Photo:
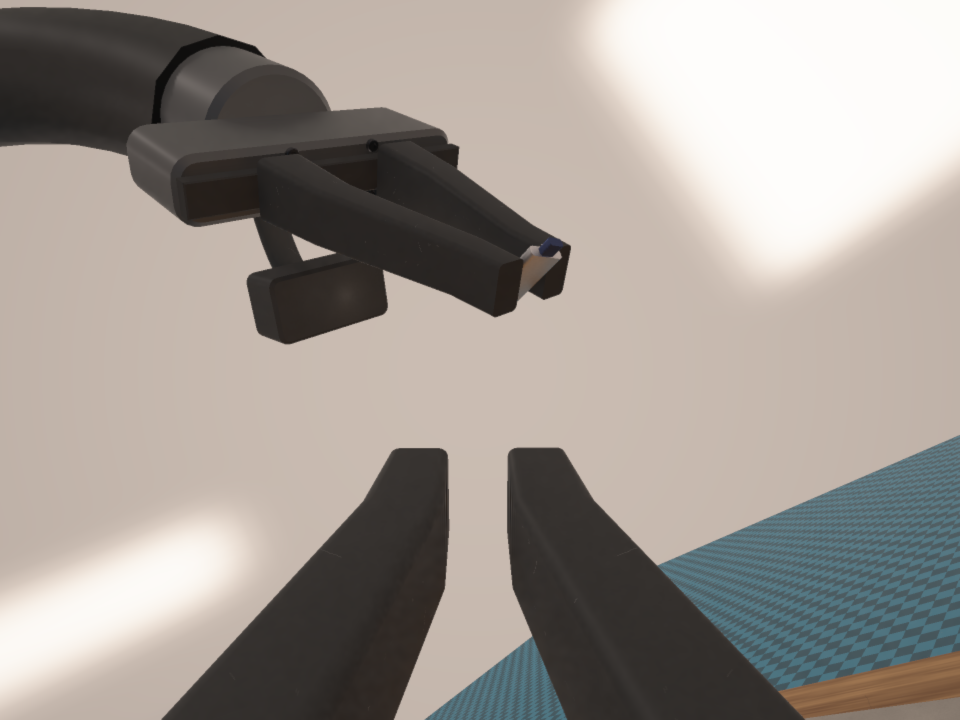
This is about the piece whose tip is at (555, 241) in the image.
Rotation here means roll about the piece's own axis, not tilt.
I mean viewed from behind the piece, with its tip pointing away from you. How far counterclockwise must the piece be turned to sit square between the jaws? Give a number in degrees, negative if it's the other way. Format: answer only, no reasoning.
-19

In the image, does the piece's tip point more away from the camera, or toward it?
toward

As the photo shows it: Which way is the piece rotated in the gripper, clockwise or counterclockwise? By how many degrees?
19° clockwise
